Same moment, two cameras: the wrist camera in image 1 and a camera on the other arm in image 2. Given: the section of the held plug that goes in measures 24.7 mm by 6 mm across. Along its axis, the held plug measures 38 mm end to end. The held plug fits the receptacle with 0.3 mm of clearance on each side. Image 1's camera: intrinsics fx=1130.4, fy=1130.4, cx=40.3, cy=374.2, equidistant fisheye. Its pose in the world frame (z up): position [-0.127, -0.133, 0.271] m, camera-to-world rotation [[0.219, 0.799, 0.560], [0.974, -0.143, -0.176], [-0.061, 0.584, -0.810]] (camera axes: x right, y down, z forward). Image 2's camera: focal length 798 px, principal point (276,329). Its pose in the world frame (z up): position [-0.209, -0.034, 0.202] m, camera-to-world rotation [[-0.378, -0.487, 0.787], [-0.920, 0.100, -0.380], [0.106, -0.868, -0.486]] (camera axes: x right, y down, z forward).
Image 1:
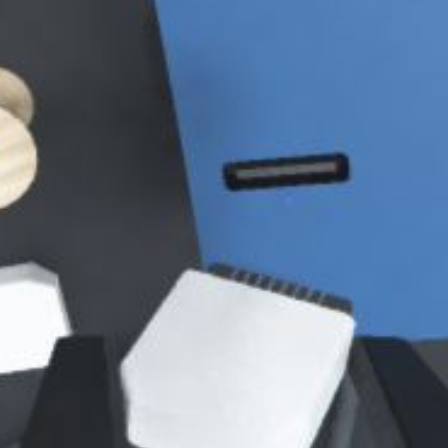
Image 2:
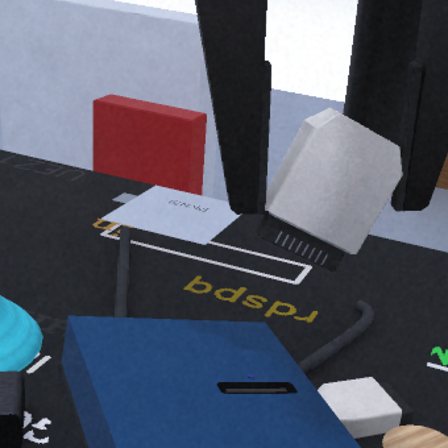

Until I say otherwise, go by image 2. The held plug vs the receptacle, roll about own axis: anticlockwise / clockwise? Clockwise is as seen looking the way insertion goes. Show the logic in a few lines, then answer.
Across its leading end, its midline runs from (256,233) to (332,269)
Matched to the receptacle, that would run from (259,237) to (329,266)
So it's rolled about 13° clockwise
So: Clockwise
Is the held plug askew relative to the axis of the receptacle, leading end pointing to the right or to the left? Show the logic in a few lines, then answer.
Leading end at (295,252)
30 mm back along its center line: (349,154)
If it were straight, that would be at (324,146)
The difference has a component of 27.3 px to the right
At about 3.81 px/mm, that's 27.3 / 3.81 = 7.2 mm
Its back end leans asin(7.2 / 30) = 14° that way, so its leading end points to the left
So: Left
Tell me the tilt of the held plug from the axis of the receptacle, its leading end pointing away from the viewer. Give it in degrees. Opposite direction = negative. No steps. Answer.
-9
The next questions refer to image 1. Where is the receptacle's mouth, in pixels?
(286,172)
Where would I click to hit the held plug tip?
(279,294)
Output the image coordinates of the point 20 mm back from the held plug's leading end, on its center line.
(238,367)
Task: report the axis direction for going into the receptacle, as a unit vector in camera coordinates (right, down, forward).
[0.20, -0.60, 0.78]
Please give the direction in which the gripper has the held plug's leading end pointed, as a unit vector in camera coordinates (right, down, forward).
[0.46, -0.60, 0.65]
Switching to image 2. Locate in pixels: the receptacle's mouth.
(257,387)
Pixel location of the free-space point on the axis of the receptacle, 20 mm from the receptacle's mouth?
(273,329)
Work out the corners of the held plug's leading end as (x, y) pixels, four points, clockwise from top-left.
(254,230), (329,266), (335,273), (258,236)
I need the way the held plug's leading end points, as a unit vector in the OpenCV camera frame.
[-0.48, 0.84, 0.27]
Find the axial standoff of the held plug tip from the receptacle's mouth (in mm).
44.6
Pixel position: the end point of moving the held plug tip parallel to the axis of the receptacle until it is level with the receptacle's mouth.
(258,388)
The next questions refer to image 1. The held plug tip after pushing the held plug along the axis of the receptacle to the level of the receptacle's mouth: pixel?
(285,171)
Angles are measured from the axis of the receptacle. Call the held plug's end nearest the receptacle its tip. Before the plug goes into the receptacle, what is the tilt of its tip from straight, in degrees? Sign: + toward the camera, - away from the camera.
+3°
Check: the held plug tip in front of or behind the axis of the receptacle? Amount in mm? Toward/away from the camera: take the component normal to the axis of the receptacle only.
0.1 mm in front
